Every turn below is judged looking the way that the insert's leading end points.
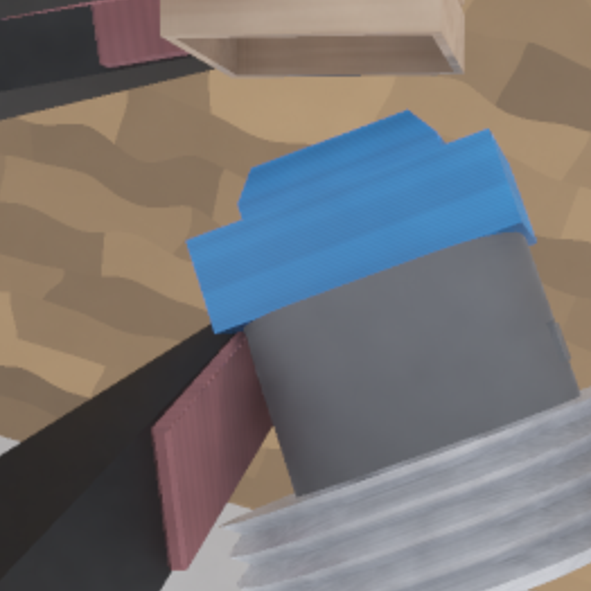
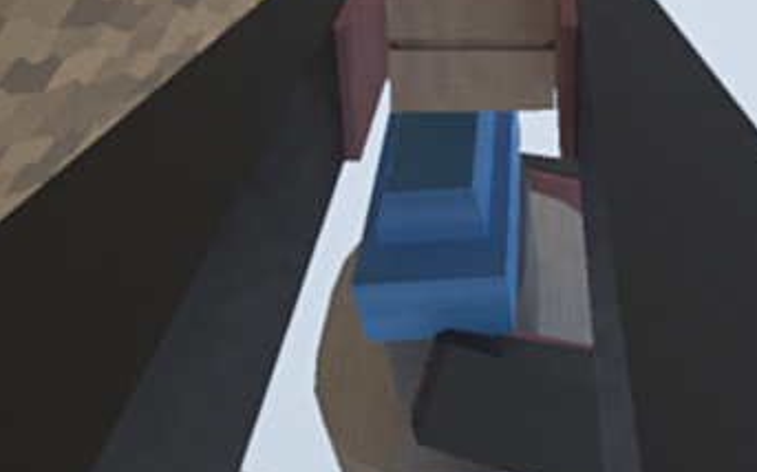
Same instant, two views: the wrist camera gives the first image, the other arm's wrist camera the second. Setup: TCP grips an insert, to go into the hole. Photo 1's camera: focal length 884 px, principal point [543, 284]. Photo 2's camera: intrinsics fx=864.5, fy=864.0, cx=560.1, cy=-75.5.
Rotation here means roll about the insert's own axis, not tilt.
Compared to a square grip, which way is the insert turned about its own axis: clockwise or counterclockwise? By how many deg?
7° counterclockwise
